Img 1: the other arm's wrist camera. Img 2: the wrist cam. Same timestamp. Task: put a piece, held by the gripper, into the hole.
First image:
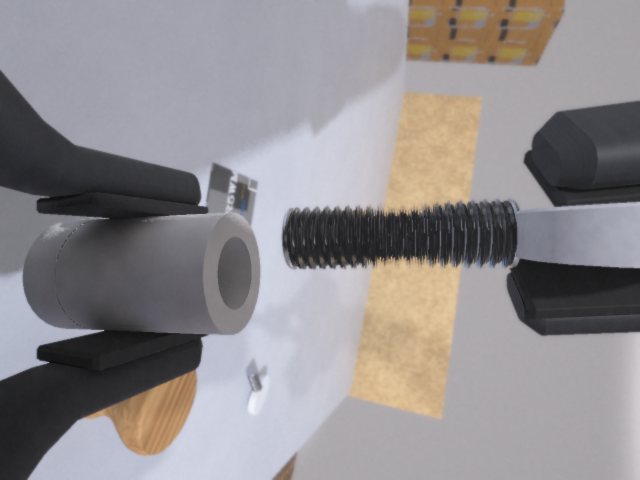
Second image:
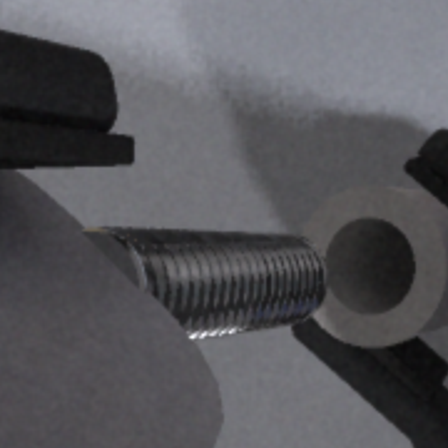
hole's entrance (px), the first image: (236, 272)
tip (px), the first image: (290, 238)
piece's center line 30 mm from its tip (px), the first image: (555, 232)
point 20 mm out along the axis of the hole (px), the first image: (405, 271)
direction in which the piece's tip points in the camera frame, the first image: [-0.98, 0.02, 0.21]
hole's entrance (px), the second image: (369, 266)
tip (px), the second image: (289, 279)
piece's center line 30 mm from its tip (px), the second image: (39, 294)
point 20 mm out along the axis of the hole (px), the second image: (264, 277)
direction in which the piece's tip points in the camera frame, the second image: [0.36, 0.05, 0.93]
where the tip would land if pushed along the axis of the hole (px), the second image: (318, 275)
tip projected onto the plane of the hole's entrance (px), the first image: (246, 239)
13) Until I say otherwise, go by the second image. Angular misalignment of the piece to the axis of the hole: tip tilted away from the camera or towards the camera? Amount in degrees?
towards, 1°
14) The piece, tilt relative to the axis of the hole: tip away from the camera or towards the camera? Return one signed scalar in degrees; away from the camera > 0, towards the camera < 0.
-1
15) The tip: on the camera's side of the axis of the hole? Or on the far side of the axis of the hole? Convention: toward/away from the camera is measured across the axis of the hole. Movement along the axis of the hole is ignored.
far side
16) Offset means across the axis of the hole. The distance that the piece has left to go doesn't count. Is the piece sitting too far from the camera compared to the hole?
Yes
